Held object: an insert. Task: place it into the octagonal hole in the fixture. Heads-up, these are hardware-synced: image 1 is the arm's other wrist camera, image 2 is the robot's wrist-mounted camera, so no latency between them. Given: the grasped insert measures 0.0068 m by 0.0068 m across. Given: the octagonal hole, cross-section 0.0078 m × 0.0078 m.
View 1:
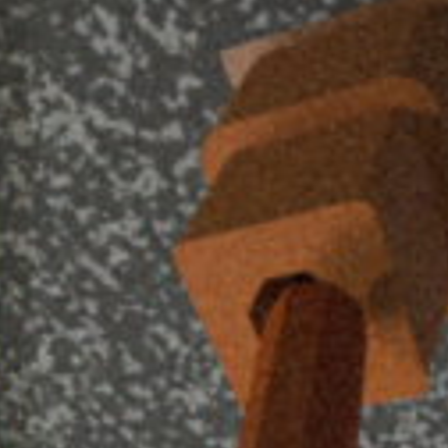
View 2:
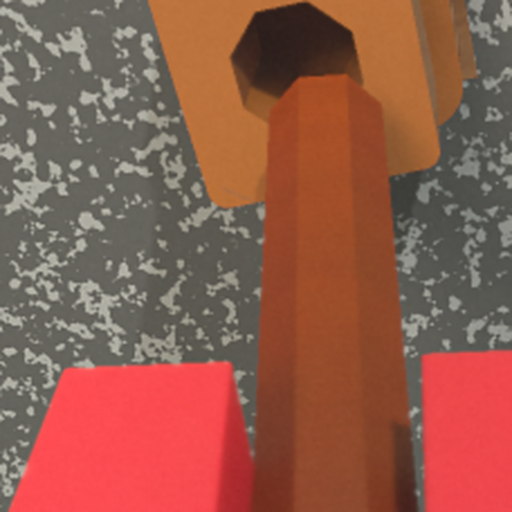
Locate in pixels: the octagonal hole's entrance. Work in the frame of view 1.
x=302, y=323
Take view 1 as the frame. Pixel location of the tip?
x=317, y=329
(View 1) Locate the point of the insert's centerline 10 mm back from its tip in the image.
x=303, y=410
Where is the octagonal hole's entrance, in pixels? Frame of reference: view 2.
x=297, y=70
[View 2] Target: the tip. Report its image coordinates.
x=327, y=129
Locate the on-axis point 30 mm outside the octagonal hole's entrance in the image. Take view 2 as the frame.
x=248, y=277
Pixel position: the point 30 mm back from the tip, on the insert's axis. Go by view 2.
x=335, y=456
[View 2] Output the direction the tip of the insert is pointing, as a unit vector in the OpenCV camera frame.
[-0.06, -0.70, 0.71]
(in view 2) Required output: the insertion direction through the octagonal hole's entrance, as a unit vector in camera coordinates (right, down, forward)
[-0.01, -0.59, 0.81]
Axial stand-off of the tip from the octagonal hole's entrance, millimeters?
3.9 mm
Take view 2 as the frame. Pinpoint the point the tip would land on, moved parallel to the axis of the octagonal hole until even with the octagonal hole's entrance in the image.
x=330, y=108
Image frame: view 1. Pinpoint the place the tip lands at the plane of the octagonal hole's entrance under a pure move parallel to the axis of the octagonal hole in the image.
x=329, y=297
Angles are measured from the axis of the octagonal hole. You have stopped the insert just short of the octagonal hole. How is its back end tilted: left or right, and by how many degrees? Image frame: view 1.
Right, 6°
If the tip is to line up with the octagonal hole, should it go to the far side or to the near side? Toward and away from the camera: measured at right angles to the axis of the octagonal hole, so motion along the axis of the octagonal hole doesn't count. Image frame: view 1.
far side
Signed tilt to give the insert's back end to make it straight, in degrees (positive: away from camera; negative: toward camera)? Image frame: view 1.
+7°
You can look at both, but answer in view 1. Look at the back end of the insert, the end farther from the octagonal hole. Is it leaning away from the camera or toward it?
Toward it
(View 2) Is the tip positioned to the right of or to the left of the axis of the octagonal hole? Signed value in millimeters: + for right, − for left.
2.5
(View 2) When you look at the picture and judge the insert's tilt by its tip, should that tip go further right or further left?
The tip should go further right.
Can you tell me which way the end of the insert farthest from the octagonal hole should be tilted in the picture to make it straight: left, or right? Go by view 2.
Left
